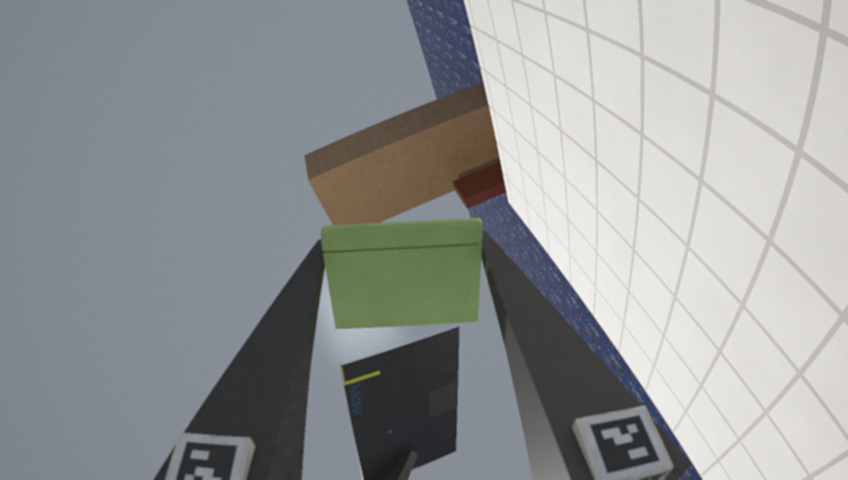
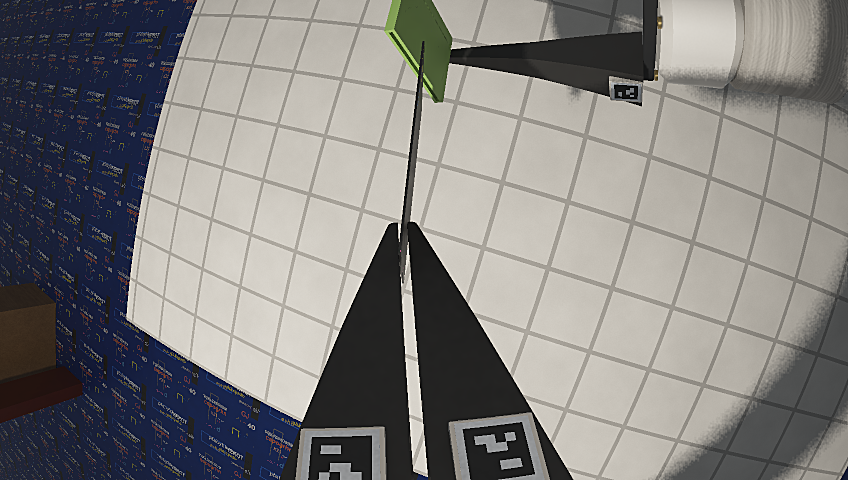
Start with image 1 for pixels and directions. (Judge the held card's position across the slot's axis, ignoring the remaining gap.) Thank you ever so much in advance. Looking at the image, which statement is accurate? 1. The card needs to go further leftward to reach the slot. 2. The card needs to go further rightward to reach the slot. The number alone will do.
2

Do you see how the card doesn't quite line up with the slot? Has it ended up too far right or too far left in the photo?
It's ended up too far left.

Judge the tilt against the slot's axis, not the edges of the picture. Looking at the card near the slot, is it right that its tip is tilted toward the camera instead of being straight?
No

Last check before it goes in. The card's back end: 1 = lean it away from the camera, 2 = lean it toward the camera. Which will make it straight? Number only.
1

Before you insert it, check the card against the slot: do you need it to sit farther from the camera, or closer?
Farther
